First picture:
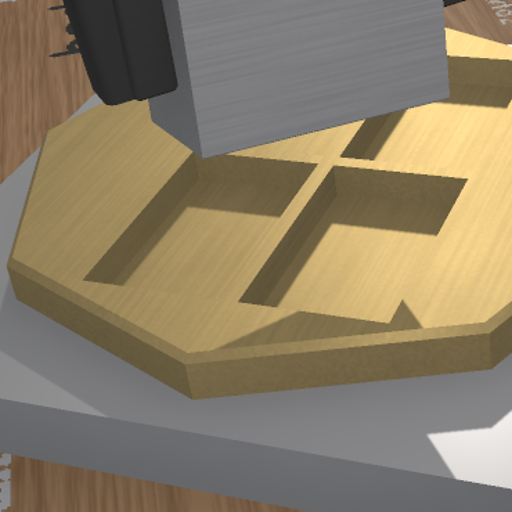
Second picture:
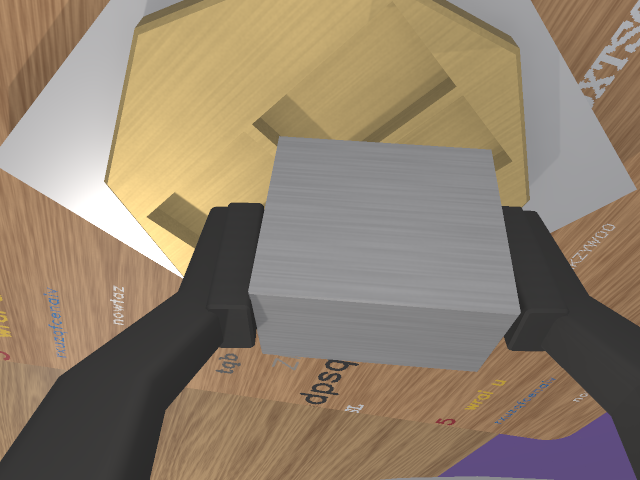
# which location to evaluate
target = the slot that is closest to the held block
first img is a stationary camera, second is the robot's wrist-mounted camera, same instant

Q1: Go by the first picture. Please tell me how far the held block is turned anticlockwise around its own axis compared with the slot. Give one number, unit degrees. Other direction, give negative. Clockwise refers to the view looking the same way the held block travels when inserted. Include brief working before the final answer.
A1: Across its leading end, its midline runs from x=176, y=140 to x=414, y=83
Matched to the slot, that would run from x=243, y=155 to x=346, y=73
So it's rolled about 43° clockwise
So: -43
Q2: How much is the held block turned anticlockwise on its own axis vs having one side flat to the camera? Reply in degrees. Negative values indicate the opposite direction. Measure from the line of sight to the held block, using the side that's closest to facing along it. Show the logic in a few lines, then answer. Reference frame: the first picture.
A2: Across its leading end, its midline runs from x=176, y=140 to x=414, y=83
Square to the camera, that would run from x=169, y=126 to x=429, y=95
So it's rolled about 22° anticlockwise
So: 22
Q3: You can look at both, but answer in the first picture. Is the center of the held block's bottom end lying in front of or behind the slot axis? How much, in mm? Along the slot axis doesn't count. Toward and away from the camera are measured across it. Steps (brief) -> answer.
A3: The first picture: leading end at x=299, y=111, slot at x=358, y=237
The second picture: leading end at x=377, y=183, slot at x=351, y=106
Let g be the gap along the axis, d the offset away from the first picture's camera, and s the offset to the right in the first picture
s ≈ -7.5 mm
In the first picture it looks 22.1 mm out along the axis: 0.84 g + 0.54 d + 0.01 s = 22.1
In the second picture it looks 4.6 mm across the axis (right is positive): -0.51 d - 0.86 s = 4.6
Solving: g = 24.1 mm, d = 3.6 mm
So: Behind, 3.6 mm
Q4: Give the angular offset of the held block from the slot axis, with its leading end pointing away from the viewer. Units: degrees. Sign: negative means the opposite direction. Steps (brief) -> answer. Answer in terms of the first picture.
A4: If it were straight, the held block would be seen about 63° from end-on
It's seen about 73° from end-on
Its back end leans 73 - 63 = 10° away from the viewer, so its leading end points toward the viewer
So: -10
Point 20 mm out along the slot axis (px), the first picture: x=347, y=137
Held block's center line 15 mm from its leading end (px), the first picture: x=288, y=22
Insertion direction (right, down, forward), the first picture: [0.10, 0.80, 0.60]
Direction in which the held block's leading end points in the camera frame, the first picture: [0.10, 0.89, 0.44]
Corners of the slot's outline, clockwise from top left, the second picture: x=251, y=124, x=392, y=1, x=456, y=86, x=320, y=184
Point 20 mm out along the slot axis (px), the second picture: x=354, y=149
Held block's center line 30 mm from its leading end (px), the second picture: x=375, y=298
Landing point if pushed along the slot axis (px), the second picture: x=370, y=127
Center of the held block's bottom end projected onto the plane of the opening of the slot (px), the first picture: x=315, y=231
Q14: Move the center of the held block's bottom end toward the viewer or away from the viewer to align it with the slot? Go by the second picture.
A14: Toward
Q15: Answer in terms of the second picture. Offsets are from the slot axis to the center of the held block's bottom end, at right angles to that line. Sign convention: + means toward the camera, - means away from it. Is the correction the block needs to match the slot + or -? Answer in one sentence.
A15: The correction is +.
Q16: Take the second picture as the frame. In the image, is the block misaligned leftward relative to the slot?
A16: No
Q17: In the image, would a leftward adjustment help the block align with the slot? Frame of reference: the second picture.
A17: Yes
